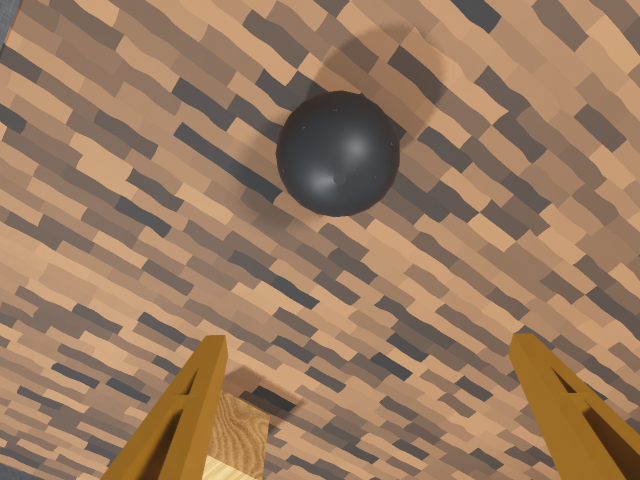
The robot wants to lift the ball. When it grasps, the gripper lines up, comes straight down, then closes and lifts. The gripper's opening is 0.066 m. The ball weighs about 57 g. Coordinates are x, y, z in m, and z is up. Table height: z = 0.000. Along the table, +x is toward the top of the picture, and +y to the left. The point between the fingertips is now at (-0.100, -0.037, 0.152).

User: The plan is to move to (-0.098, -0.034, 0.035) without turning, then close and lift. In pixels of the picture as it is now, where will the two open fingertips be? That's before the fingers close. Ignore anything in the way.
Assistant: (266, 163) and (414, 161)

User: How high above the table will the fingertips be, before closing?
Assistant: 0.035 m

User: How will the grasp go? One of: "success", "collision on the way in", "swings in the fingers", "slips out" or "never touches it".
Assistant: success

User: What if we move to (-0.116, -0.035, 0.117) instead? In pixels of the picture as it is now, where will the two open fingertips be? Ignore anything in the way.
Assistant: (246, 308) and (457, 306)

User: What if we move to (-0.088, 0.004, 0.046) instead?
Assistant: (173, 150) and (331, 148)

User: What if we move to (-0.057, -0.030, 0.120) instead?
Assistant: (204, 126) and (471, 123)

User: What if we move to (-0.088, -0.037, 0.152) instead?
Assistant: (221, 304) and (521, 302)
